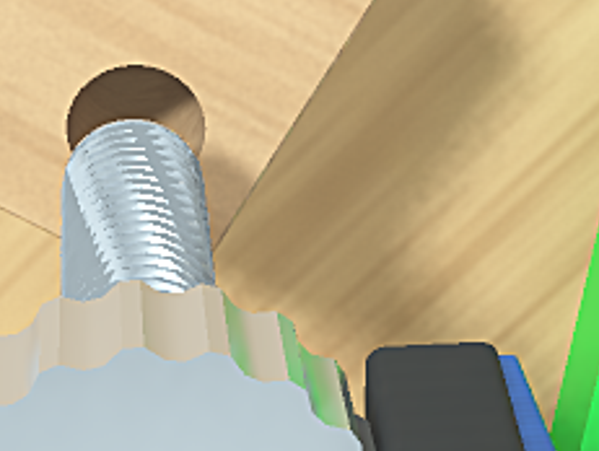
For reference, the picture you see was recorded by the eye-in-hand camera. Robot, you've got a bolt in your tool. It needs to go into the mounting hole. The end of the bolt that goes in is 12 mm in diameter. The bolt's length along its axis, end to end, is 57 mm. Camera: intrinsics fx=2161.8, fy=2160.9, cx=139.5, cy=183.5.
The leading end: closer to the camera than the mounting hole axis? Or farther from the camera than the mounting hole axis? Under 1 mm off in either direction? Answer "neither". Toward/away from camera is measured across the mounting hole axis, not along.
neither

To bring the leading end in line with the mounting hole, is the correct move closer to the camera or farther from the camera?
Farther

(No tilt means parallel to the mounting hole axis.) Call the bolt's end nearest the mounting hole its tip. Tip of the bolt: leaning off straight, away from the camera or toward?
Away

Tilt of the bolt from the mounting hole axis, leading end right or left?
Left

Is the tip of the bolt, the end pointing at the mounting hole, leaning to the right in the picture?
No
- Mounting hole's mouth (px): [135, 129]
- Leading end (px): [132, 181]
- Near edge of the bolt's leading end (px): [134, 117]
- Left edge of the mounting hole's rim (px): [66, 126]
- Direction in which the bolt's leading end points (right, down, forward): [-0.03, -0.40, 0.92]
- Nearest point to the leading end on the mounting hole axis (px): [133, 188]
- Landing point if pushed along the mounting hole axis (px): [134, 122]
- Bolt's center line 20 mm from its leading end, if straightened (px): [128, 295]
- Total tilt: 3°
